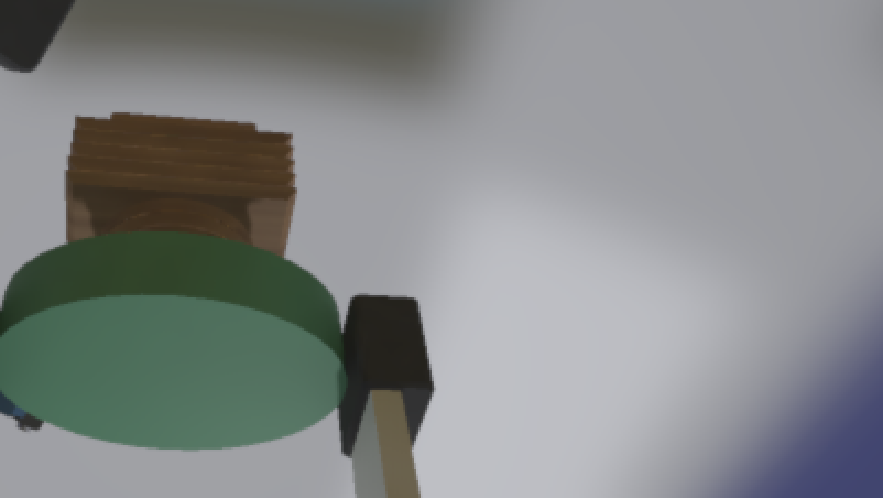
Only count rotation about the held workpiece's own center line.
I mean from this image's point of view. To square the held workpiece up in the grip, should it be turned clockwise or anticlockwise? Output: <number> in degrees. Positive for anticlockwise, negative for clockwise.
+1.2
